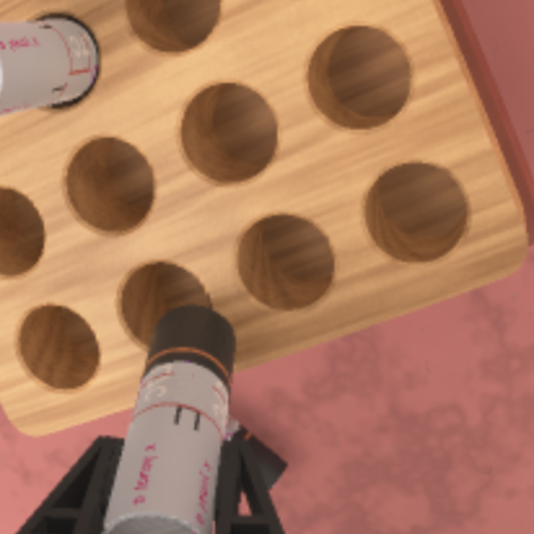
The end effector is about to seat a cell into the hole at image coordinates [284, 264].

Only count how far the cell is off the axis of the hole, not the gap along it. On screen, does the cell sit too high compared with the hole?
No

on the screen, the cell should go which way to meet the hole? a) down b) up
b

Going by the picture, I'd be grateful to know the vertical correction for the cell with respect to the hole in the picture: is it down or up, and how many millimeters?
Up, 18 mm

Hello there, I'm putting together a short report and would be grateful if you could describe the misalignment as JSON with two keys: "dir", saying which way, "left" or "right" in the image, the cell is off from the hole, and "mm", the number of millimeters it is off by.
{"dir": "left", "mm": 20}

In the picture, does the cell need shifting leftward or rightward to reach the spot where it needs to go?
It needs shifting rightward.

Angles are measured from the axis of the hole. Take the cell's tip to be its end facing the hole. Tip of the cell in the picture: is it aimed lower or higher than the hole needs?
higher

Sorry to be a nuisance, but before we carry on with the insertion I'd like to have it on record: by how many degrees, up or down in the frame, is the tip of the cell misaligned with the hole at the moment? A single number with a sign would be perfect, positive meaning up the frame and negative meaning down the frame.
+13.0°

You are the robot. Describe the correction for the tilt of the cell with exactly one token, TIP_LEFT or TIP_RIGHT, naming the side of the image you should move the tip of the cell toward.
TIP_RIGHT
